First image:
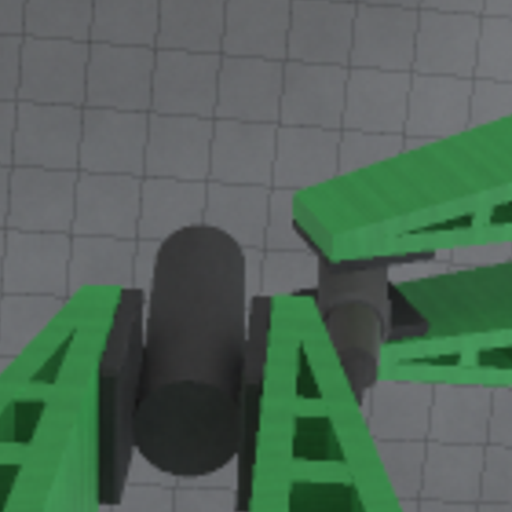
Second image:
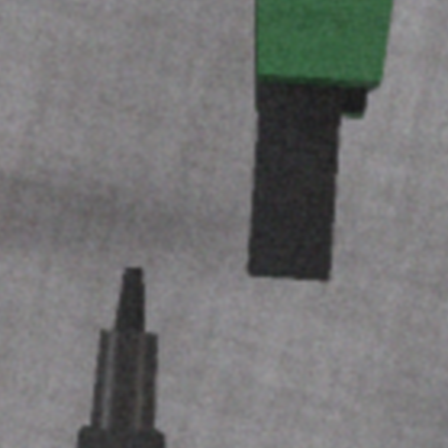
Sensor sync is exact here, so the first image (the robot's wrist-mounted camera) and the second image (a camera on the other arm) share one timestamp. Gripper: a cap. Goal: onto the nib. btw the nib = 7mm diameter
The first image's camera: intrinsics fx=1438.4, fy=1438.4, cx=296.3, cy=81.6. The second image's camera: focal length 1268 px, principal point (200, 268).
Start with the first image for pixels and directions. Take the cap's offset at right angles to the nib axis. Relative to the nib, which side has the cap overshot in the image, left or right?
Left
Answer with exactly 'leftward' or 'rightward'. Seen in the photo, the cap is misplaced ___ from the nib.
leftward
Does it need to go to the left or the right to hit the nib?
right
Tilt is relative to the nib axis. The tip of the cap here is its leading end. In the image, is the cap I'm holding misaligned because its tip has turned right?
No
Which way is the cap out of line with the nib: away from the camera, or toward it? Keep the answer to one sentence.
It is out of line toward the camera.
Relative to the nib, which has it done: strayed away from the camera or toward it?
toward
